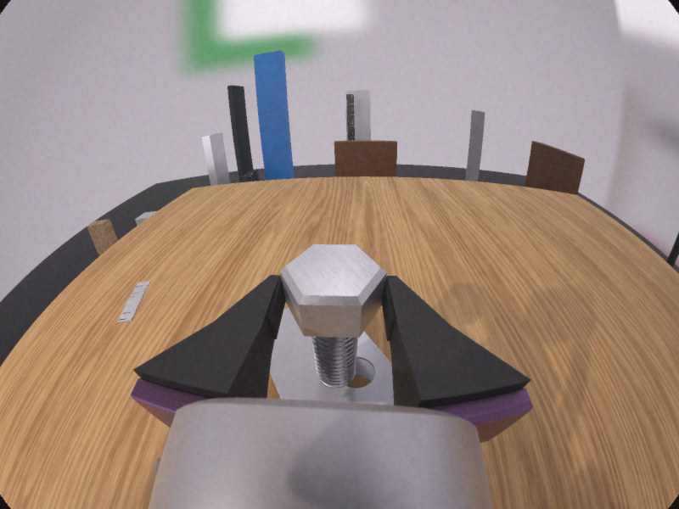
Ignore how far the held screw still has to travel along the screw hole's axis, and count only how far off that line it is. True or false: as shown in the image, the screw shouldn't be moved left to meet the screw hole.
True
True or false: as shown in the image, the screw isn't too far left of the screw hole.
False
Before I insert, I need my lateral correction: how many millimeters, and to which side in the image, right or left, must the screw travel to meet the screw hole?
10 mm, right
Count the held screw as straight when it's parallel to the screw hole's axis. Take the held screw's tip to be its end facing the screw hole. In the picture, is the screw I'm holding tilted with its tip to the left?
Yes
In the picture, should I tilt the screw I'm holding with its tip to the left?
No
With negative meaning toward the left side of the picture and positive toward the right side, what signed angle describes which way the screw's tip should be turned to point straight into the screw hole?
+2°
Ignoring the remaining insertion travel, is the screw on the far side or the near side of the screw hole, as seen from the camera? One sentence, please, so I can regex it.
It is on the near side.
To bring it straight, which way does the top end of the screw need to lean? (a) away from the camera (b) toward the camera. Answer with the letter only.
a
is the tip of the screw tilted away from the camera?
yes
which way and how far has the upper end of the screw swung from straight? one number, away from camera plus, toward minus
-3°
